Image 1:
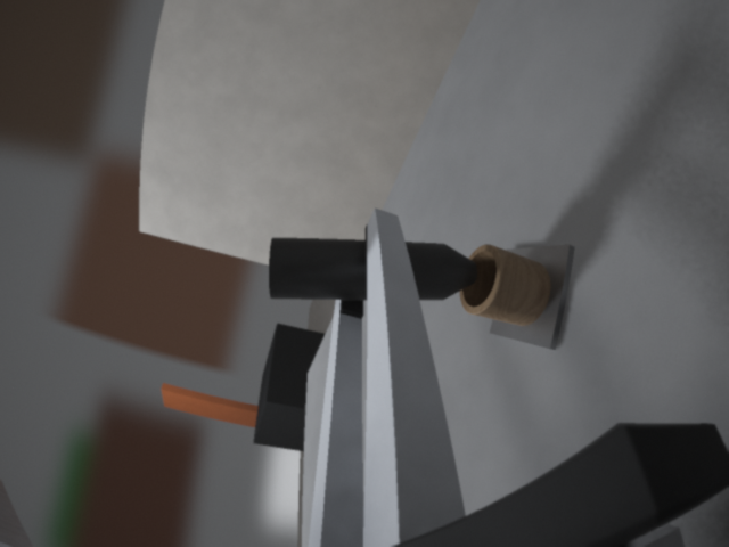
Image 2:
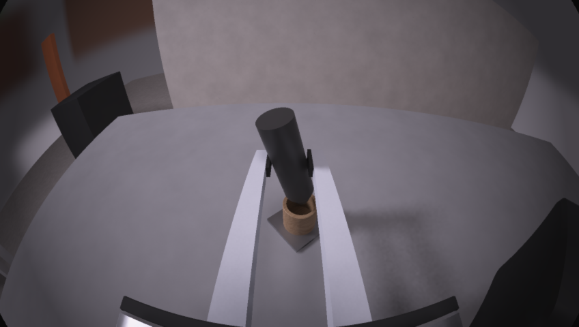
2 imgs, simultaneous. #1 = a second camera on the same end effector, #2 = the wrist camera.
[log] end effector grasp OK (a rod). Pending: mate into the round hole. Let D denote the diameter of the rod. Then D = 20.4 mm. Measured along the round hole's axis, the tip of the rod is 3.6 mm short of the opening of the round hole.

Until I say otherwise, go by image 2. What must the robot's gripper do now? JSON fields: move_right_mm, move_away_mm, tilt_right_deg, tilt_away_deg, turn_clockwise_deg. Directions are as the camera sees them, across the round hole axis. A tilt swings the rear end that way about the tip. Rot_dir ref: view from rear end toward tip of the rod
{"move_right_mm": -1.3, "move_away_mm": -0.7, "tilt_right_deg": 13, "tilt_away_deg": 5, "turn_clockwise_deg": 0}
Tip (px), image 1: [472, 272]
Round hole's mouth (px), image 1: [478, 278]
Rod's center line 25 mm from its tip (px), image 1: [407, 271]
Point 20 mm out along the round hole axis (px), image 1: [432, 265]
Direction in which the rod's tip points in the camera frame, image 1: [0.99, 0.02, 0.16]
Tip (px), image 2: [302, 199]
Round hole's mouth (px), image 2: [300, 203]
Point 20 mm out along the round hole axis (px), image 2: [301, 185]
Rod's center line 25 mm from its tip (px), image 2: [295, 178]
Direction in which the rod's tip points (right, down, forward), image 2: [0.24, 0.70, 0.68]
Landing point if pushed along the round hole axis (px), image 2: [302, 202]
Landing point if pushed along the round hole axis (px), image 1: [479, 274]
